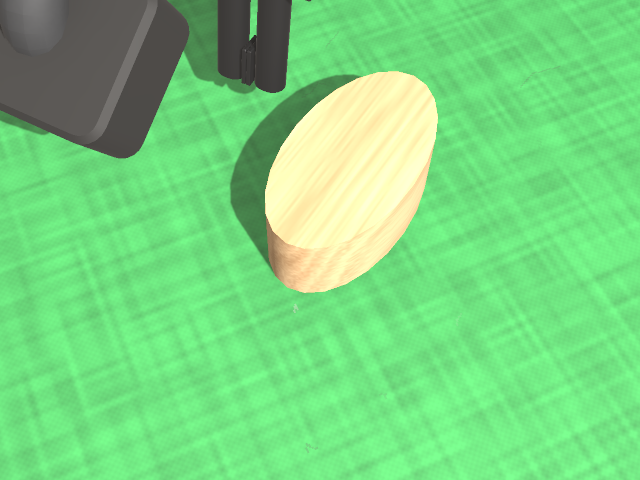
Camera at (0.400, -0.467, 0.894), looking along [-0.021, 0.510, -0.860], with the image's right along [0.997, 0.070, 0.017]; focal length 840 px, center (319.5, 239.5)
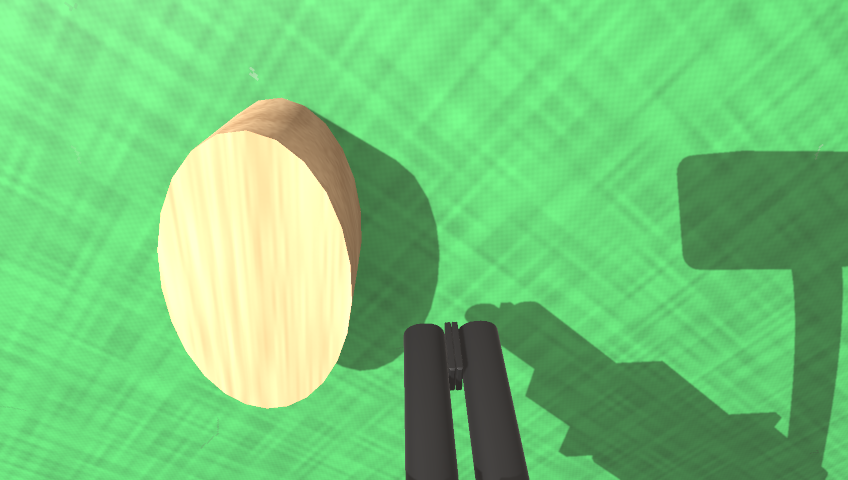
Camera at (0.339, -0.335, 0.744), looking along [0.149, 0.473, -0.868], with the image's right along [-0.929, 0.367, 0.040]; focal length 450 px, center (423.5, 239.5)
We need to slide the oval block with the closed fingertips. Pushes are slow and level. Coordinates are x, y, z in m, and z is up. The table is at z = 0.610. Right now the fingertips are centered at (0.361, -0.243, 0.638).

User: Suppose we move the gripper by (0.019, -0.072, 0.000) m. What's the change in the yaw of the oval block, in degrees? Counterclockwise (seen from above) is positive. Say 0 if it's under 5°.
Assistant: 26

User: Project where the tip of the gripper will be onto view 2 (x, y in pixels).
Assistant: (274, 142)

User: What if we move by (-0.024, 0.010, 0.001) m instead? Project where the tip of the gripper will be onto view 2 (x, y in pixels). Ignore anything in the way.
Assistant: (534, 333)

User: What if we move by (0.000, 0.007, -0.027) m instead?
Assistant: (450, 296)

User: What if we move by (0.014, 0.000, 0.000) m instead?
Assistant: (409, 346)

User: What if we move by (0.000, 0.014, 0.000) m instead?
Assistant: (465, 363)

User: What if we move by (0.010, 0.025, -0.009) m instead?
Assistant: (446, 373)
